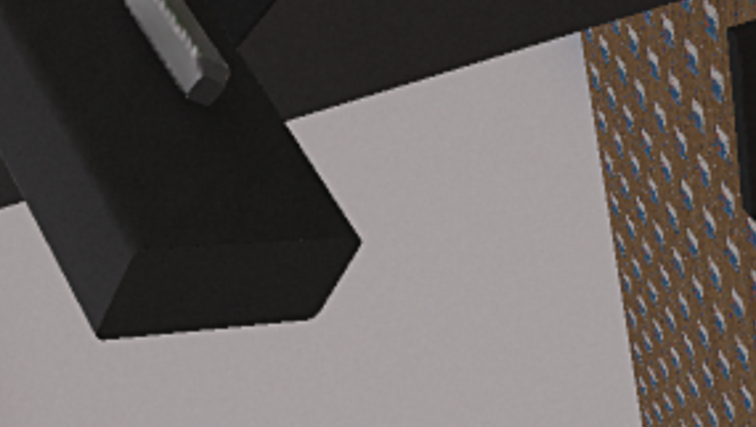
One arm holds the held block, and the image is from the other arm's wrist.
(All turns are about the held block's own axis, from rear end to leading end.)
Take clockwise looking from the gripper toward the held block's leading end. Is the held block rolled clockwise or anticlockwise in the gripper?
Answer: Clockwise

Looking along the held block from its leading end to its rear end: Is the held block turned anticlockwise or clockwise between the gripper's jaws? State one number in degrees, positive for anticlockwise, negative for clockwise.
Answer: 19
